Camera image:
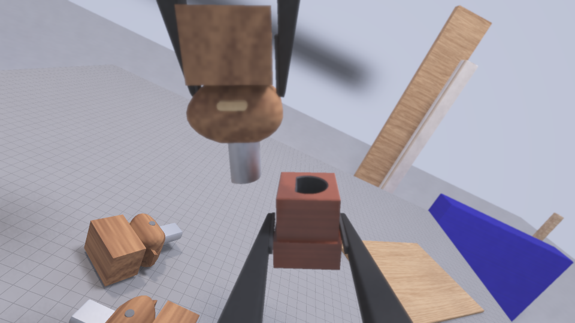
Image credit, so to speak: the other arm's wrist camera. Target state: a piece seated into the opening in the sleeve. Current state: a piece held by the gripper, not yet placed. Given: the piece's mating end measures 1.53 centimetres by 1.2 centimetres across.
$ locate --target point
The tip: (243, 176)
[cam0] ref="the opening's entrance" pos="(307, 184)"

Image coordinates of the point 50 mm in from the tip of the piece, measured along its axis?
(235, 52)

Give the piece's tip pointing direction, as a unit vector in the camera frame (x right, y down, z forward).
[0.00, 0.93, 0.37]

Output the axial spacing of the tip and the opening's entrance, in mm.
1 mm

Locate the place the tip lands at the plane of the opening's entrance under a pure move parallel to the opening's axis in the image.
(243, 179)

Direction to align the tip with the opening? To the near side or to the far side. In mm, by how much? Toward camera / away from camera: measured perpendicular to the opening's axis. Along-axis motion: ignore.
near side, 7 mm

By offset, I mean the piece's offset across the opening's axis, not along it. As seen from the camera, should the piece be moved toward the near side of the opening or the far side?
near
